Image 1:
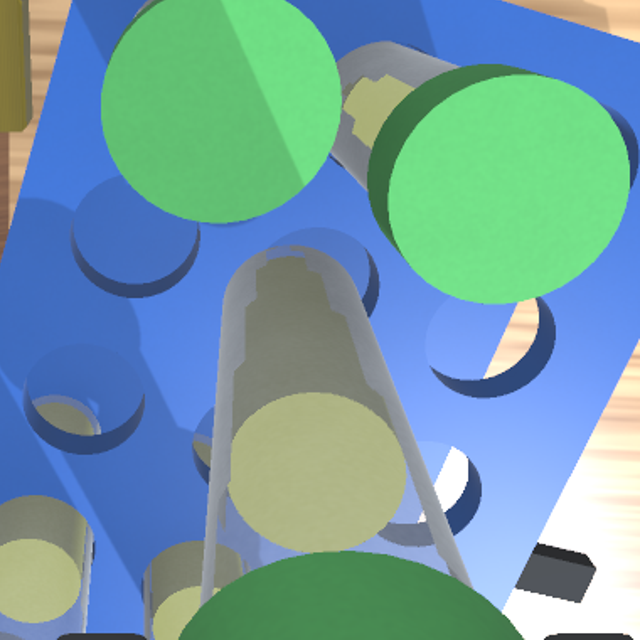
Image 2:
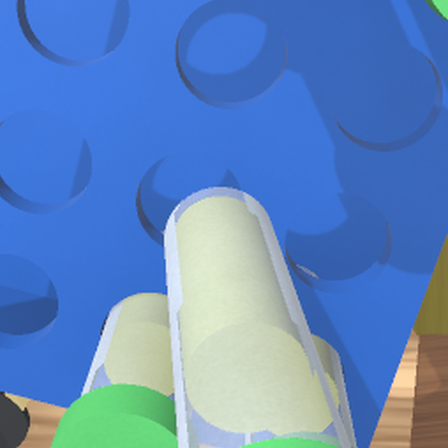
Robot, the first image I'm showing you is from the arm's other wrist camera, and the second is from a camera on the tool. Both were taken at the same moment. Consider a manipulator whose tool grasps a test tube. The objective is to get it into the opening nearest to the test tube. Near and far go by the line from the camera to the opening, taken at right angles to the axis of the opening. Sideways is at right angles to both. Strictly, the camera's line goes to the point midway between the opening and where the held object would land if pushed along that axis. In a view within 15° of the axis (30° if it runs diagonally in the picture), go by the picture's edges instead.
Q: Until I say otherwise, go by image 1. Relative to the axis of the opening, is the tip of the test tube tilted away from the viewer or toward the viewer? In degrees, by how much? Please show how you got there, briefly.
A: Tip at (290, 308)
50 mm back along its center line: (310, 445)
If it were straight, that would be at (357, 468)
The difference has a component of 37.1 px toward the viewer
At about 7.78 px/mm, that's 37.1 / 7.78 = 4.8 mm
Its tail end leans asin(4.8 / 50) = 6° that way, so its tip points away from the viewer
=> Away, 6°
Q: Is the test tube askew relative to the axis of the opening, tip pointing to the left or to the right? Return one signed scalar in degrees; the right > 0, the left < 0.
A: 4
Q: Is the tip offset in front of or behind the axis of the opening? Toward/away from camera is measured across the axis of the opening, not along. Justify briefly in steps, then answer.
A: Image 1: tip at (290, 308), opening at (314, 289)
Image 2: tip at (218, 236), opening at (189, 203)
Let g be the gap along the axis, d the offset away from image 1's camera, and s the offset to the right in image 1
s ≈ -5.1 mm
In image 1 it looks 1.2 mm out along the axis: 0.39 g + 0.92 d + 0.03 s = 1.2
In image 2 it looks 5.5 mm out along the axis: 0.3 g - 0.74 d + 0.6 s = 5.5
Solving: g = 15.7 mm, d = -5.2 mm
=> In front
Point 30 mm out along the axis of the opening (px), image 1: (349, 357)
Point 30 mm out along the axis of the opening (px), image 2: (180, 250)
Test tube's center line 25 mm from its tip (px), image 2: (229, 288)
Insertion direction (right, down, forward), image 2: [0.03, -0.29, 0.96]
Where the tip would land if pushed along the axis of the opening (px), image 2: (220, 213)
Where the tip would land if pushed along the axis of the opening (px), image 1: (277, 276)
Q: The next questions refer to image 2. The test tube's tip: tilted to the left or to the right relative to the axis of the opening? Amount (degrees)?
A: Left, 7°
